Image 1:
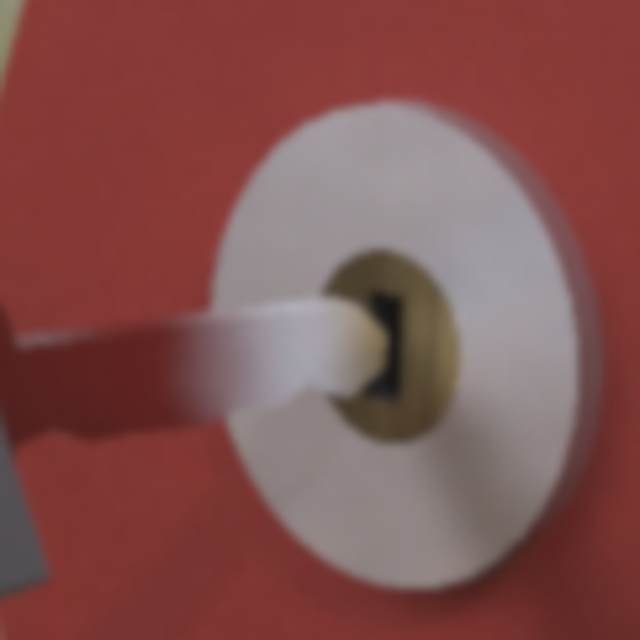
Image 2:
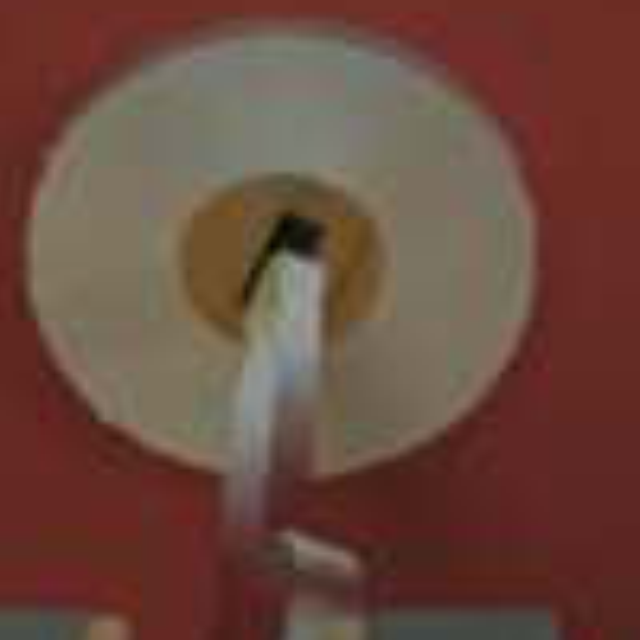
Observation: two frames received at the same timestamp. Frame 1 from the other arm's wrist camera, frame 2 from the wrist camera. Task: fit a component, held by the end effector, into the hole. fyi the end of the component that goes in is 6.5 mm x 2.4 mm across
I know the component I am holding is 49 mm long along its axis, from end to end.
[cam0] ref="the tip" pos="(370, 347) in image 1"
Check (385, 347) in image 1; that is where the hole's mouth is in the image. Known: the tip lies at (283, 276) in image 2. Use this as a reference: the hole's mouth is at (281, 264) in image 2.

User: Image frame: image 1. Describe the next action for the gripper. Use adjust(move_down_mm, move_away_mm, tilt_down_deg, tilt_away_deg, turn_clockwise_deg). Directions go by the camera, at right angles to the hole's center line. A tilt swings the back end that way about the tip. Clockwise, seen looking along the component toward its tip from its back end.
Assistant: adjust(0.1, 0.1, 0, 0, 0)
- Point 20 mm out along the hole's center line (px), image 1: (159, 381)
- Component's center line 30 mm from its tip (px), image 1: (17, 396)
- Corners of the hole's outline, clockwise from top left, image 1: (371, 289), (405, 296), (400, 405), (366, 397)
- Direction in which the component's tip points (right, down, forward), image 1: [0.79, -0.08, 0.61]
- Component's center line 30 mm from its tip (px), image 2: (257, 601)
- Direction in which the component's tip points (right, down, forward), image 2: [-0.01, -0.33, 0.94]
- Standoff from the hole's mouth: 1.6 mm
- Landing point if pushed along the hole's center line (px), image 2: (284, 262)
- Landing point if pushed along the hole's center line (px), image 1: (387, 344)
